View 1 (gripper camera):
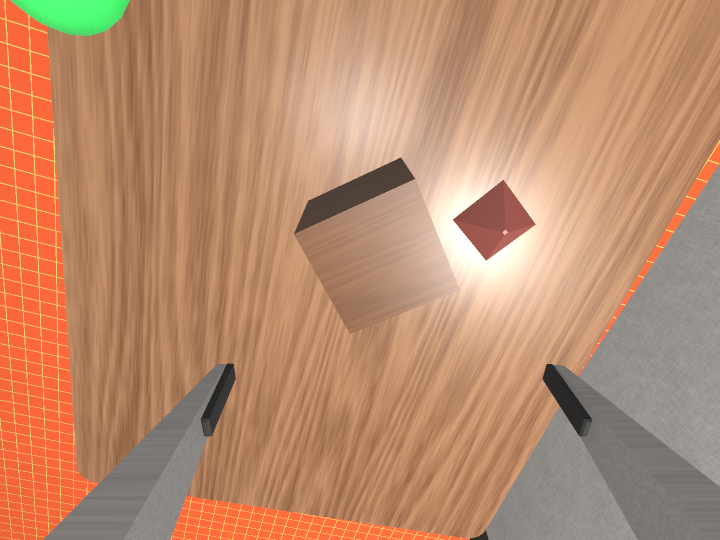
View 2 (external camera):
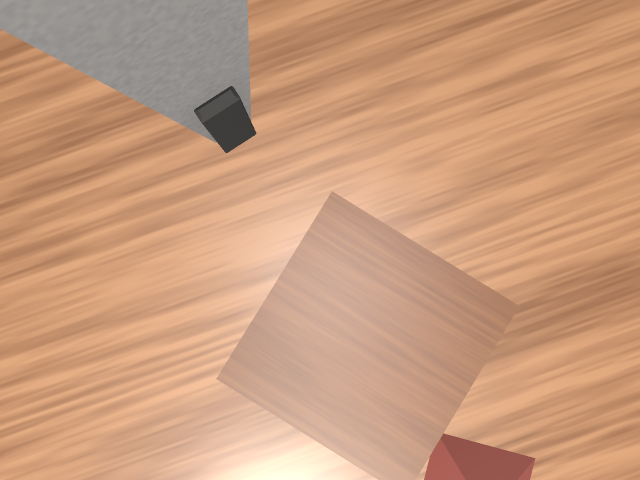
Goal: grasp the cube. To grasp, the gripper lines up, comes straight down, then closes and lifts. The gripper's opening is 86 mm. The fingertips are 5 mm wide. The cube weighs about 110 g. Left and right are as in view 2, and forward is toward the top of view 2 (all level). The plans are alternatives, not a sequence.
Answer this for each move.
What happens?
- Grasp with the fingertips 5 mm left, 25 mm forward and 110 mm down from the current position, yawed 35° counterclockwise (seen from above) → A finger hits the cube on the way in.
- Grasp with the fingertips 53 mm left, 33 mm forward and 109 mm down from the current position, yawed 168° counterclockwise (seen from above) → A finger hits the cube on the way in.
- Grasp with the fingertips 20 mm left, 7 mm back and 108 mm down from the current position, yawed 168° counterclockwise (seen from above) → It slips out as the fingers close.
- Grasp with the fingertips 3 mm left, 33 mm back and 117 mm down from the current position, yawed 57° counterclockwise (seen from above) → It slips out as the fingers close.
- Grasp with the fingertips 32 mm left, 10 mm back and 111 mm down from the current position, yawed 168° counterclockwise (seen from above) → It slips out as the fingers close.
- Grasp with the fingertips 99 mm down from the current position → It's held firmly, and lifts cleanly.
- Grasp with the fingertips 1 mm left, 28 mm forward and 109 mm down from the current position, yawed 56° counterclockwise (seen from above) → It slips out as the fingers close.
